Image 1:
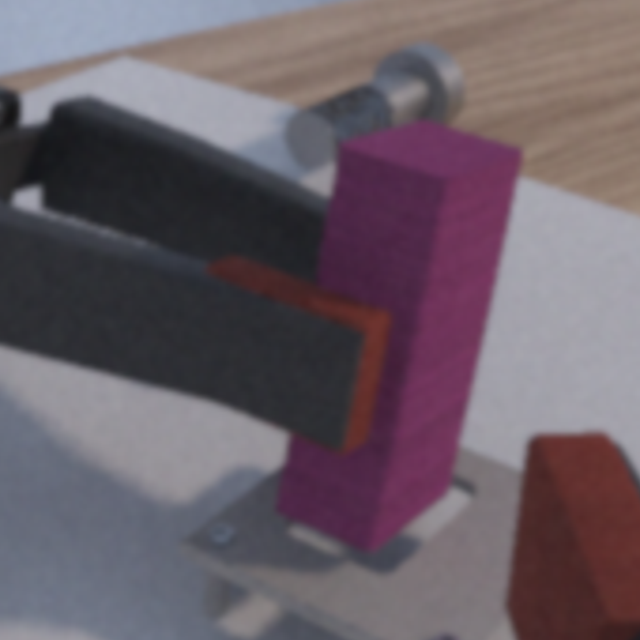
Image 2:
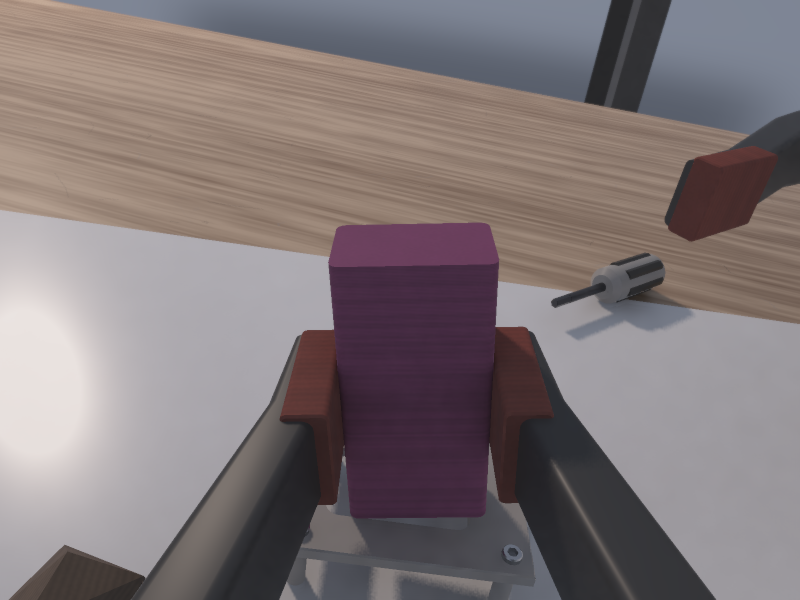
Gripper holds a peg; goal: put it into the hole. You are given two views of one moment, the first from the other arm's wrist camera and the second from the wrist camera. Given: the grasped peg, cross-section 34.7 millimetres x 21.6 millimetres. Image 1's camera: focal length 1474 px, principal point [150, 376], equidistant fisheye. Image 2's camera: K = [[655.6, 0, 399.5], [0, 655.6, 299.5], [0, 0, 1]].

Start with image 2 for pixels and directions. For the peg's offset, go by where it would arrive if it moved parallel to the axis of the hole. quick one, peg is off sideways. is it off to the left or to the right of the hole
to the right

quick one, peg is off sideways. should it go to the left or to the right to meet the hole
to the left

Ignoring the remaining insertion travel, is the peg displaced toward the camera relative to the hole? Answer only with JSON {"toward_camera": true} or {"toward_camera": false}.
{"toward_camera": true}

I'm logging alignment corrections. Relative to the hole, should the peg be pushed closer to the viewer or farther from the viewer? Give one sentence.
It should be pushed farther from the viewer.

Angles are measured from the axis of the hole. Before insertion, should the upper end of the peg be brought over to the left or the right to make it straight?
right

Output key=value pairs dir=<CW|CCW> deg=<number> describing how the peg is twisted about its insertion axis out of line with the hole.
dir=CCW deg=2

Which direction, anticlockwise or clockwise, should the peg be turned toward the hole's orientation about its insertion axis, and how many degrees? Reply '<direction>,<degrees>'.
clockwise,2
